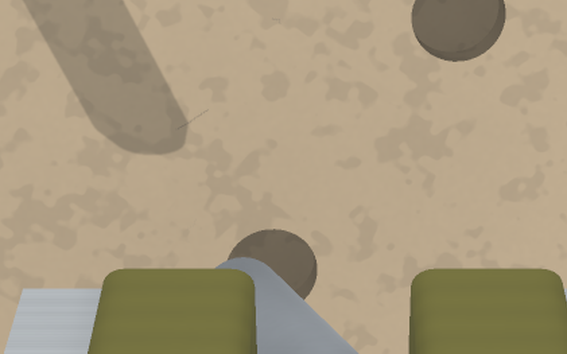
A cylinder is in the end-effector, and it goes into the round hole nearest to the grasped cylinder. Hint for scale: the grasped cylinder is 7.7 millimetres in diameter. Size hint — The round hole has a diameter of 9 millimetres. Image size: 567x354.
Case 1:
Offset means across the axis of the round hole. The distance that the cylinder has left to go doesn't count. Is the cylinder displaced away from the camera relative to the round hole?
No
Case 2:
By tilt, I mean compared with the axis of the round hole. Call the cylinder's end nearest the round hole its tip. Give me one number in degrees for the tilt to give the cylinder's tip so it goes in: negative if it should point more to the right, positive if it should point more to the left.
-8°
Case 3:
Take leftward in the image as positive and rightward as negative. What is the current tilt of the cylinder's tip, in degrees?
8°
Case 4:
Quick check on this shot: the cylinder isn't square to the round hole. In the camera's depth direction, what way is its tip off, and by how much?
Away from the camera, 17°
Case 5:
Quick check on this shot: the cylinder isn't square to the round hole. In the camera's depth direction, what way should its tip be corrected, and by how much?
Toward the camera, 17°
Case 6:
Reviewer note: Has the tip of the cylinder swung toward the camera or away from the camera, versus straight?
The tip has swung 17° away from the camera.
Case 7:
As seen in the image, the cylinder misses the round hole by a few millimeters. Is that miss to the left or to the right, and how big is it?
To the left, 3.1 mm
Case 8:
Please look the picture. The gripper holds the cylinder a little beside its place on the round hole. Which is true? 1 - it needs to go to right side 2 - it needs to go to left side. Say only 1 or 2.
1
